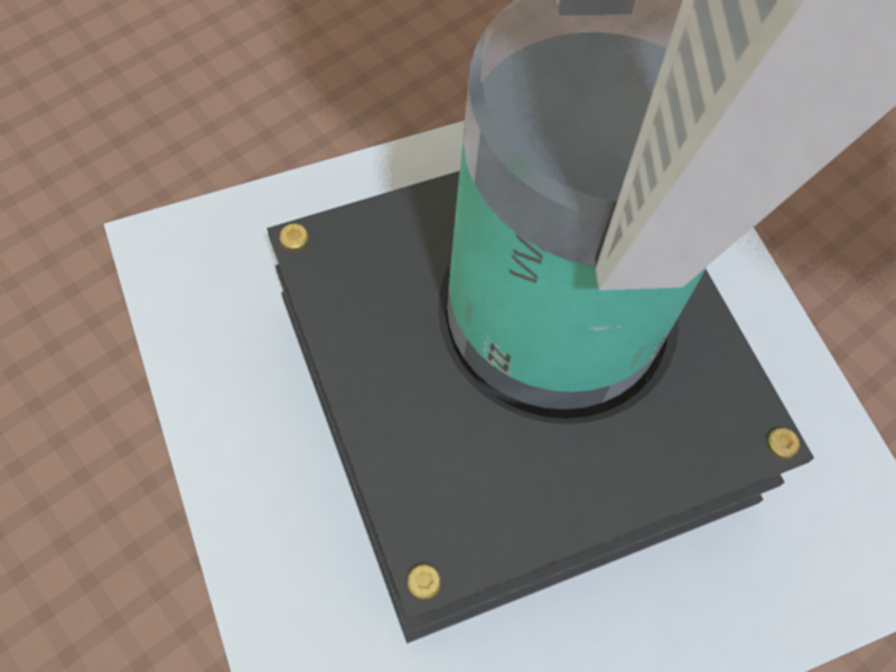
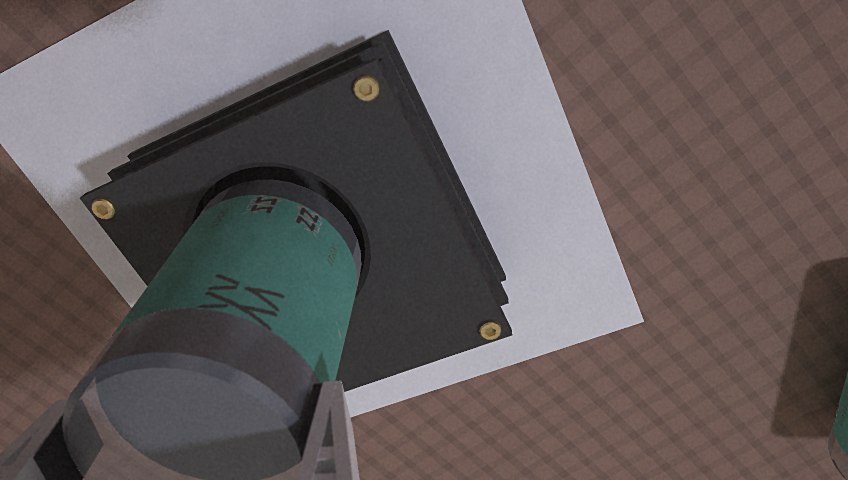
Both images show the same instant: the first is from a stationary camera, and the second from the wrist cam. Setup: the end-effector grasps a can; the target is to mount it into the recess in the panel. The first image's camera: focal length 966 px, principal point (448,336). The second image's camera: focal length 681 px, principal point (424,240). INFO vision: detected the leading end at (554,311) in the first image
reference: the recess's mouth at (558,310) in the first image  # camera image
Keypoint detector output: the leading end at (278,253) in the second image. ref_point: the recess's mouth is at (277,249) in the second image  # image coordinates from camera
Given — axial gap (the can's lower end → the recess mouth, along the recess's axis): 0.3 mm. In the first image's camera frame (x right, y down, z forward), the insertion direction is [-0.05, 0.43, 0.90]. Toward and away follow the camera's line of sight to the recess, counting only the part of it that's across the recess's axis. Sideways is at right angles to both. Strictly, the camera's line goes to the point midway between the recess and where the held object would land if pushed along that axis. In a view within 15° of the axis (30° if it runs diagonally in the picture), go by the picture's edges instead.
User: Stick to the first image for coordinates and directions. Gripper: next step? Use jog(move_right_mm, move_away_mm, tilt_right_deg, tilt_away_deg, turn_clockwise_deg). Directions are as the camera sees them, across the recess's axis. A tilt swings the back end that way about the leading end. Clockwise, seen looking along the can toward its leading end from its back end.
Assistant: jog(0.9, 0.8, 0, 0, 0)
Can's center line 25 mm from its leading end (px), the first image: (571,258)
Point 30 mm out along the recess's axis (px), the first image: (580,245)
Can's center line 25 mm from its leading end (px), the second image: (258,299)
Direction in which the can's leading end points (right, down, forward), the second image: [0.04, -0.49, 0.87]
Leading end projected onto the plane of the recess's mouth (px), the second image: (279,252)
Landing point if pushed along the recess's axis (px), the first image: (554,312)
